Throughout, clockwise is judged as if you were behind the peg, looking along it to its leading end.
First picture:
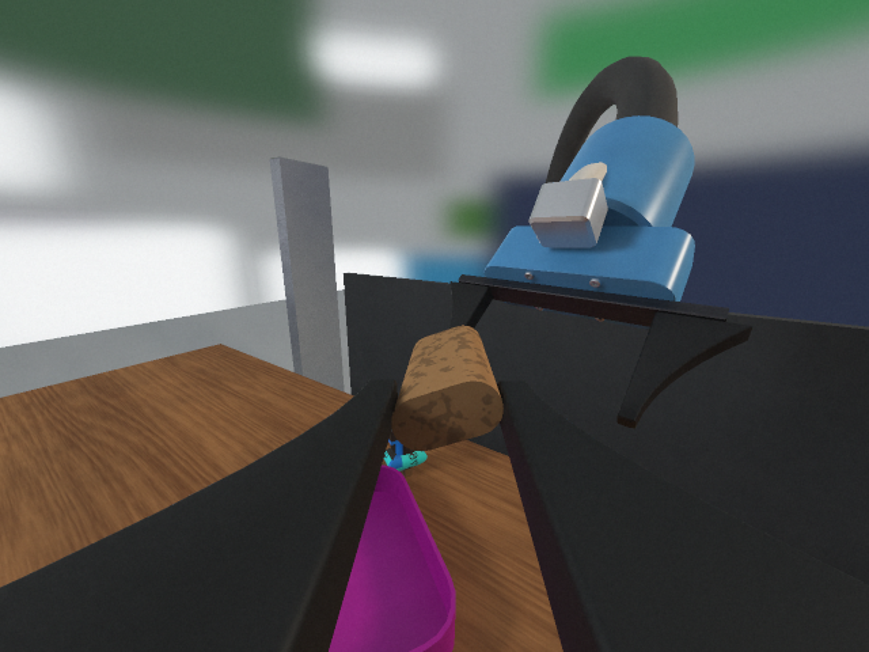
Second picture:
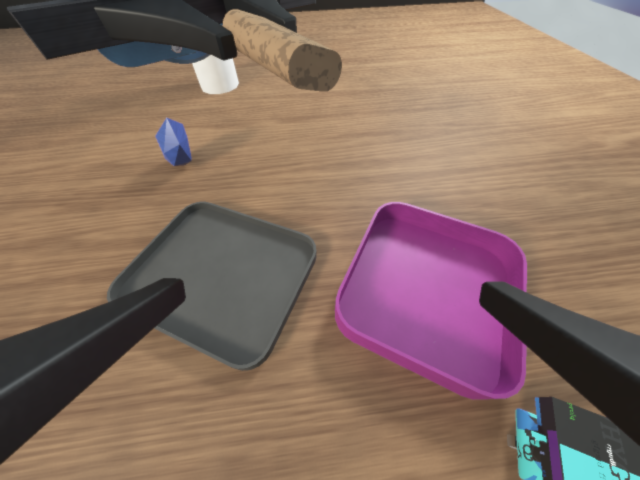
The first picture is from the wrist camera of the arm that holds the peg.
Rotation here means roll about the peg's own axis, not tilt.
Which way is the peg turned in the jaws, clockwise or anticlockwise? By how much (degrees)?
anticlockwise, 19°
